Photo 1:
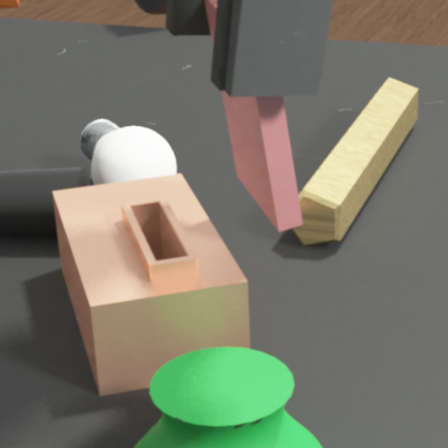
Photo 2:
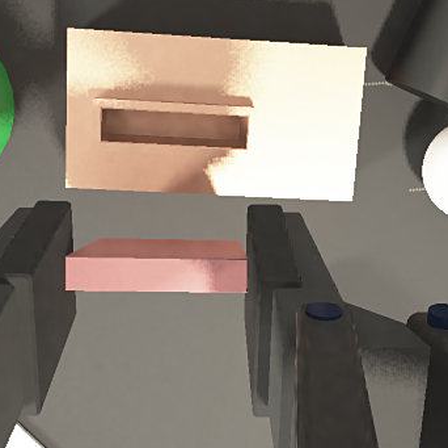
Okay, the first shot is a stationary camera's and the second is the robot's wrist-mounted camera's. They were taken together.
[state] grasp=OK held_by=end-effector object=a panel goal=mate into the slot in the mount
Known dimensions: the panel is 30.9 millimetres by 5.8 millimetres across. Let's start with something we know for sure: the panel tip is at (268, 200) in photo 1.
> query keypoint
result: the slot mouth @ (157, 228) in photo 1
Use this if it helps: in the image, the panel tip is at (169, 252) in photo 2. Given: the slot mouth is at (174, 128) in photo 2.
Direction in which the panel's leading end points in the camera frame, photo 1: [0.18, 0.85, 0.50]
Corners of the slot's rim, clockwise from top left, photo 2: (101, 108), (248, 116), (246, 149), (100, 141)
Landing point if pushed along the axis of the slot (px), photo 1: (269, 212)
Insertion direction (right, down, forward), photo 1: [0.05, 0.90, 0.43]

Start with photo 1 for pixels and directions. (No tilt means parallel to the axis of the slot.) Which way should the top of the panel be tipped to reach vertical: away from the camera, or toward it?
away

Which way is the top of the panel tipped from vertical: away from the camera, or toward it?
toward

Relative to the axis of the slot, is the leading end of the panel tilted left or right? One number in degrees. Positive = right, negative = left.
7

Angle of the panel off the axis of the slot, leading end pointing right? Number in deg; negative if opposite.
7
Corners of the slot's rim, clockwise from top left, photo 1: (129, 204), (158, 200), (188, 255), (156, 260)

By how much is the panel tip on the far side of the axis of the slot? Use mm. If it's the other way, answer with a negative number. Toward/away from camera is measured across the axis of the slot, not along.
6.1

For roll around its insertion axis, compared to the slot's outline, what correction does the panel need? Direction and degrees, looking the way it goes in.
Clockwise 2°
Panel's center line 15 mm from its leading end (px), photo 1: (259, 144)
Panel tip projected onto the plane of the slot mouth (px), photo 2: (169, 248)
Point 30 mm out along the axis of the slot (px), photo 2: (177, 143)
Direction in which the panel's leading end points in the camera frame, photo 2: [-0.04, -0.10, 0.99]
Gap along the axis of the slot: 3.2 mm

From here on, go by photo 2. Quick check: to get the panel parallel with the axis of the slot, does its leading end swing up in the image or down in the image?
Up
